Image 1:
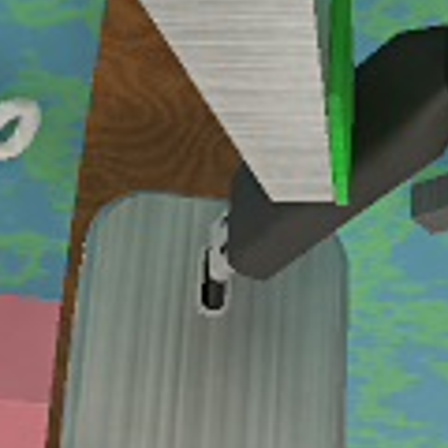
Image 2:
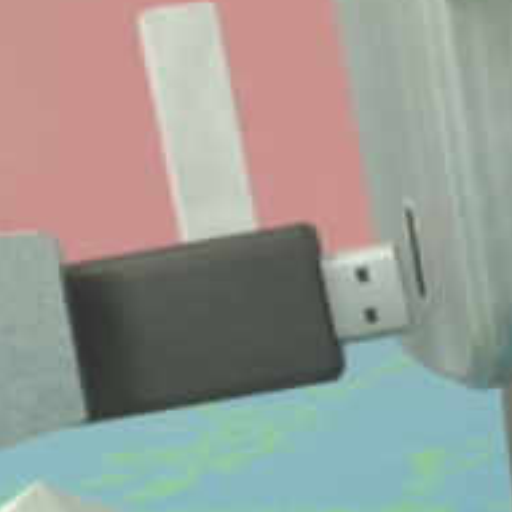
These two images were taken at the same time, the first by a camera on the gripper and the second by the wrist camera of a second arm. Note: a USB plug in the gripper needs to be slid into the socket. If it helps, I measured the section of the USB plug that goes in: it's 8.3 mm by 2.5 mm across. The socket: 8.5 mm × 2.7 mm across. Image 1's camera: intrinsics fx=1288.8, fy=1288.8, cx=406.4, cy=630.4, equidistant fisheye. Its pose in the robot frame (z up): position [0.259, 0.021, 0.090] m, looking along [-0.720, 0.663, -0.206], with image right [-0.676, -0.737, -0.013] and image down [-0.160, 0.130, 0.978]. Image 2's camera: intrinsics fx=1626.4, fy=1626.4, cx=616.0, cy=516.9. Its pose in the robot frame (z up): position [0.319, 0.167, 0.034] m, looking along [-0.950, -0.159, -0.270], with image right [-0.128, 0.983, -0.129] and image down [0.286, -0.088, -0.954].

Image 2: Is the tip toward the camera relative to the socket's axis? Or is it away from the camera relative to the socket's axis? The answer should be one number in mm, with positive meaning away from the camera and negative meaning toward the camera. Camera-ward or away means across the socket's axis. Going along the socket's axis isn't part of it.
0.3
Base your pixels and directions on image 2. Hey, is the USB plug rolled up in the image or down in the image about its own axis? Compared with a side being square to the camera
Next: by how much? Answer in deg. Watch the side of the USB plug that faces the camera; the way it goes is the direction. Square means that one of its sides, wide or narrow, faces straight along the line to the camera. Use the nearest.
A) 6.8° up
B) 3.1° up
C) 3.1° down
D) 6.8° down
D
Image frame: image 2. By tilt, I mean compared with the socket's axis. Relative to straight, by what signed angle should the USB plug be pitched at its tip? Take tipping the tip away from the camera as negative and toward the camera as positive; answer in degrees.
-20.7°
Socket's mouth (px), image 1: [214, 278]
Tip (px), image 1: [218, 251]
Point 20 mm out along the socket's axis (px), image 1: [247, 192]
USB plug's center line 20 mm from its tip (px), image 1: [315, 172]
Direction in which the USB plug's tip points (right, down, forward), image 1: [-0.62, 0.19, 0.76]
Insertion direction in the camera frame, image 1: [-0.30, 0.19, 0.93]
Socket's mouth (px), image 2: [416, 253]
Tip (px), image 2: [404, 287]
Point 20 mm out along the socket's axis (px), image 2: [191, 291]
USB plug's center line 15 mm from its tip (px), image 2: [240, 315]
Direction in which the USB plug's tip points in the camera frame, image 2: [0.99, -0.17, -0.01]
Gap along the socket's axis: 1.5 mm
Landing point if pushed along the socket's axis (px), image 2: [421, 284]
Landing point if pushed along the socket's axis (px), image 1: [216, 257]
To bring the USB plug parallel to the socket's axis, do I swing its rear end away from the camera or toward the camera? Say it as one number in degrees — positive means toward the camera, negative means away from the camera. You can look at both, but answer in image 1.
7.5
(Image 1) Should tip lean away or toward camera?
away
